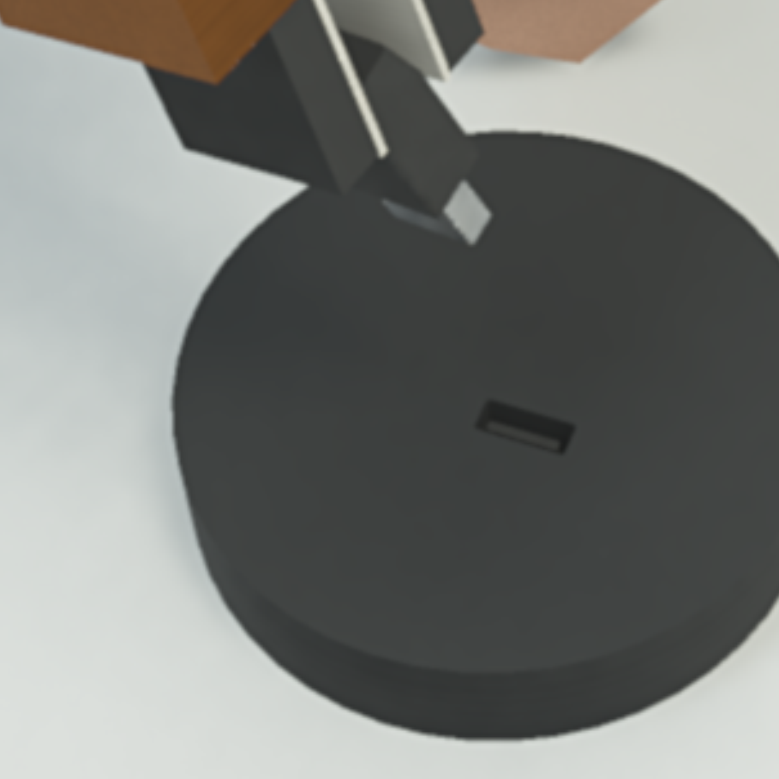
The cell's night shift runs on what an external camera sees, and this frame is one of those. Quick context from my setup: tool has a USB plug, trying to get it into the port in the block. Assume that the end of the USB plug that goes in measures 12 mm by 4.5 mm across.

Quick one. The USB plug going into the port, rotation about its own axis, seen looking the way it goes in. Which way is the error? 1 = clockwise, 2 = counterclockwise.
1
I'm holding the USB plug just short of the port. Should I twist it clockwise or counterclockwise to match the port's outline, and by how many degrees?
Counterclockwise, 12 degrees.
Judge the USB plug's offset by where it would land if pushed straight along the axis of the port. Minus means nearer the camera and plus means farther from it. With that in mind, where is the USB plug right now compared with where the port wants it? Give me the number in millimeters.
+4.8 mm
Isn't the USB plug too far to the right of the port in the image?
No
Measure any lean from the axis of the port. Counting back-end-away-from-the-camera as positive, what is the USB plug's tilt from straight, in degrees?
-5 degrees
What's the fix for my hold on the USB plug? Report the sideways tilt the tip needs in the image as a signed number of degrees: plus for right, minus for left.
-20°
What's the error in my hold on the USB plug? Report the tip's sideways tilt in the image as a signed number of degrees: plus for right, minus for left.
20°
